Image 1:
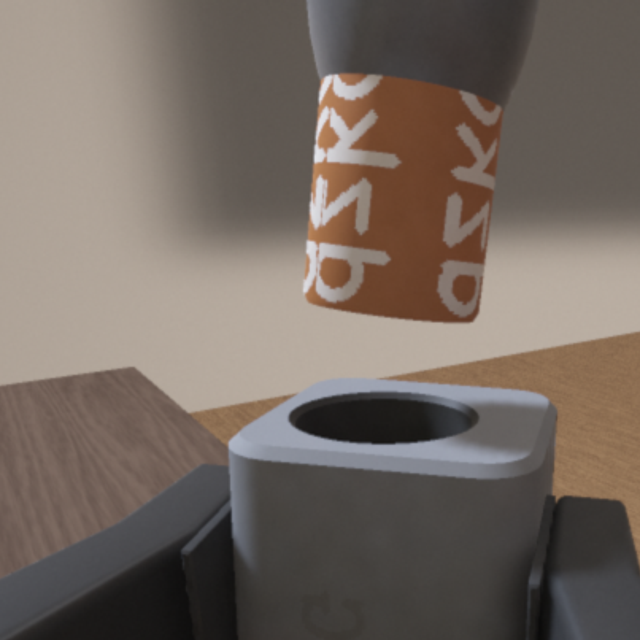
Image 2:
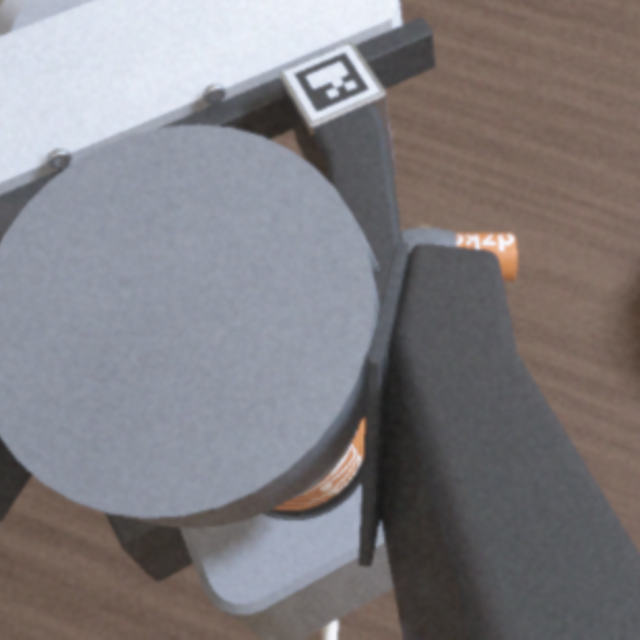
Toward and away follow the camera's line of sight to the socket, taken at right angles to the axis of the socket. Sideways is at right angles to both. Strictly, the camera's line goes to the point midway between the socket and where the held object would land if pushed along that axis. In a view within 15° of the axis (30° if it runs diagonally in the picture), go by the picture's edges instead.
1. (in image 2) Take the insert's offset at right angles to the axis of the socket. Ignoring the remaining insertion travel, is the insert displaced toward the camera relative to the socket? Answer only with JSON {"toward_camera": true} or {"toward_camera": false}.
{"toward_camera": true}
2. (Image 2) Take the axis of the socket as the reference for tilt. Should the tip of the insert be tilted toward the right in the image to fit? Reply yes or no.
no
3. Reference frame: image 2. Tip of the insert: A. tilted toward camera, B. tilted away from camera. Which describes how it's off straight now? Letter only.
B
